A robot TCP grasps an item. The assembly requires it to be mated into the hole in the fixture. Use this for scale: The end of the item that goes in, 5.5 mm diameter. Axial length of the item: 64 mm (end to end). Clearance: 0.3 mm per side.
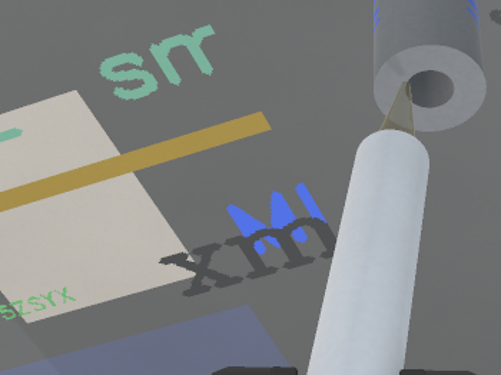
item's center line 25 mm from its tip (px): (385, 198)

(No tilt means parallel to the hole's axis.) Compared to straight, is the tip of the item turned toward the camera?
No

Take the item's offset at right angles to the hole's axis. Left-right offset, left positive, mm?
3 mm
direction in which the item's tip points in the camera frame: [0.13, -0.43, 0.90]
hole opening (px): (429, 89)
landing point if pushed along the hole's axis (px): (405, 78)
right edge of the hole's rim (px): (454, 88)
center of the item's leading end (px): (405, 85)
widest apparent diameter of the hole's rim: 49 px
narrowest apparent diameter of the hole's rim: 37 px

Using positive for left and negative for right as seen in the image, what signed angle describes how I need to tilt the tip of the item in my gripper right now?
6°

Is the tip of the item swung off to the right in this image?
Yes.
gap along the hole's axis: 1 mm
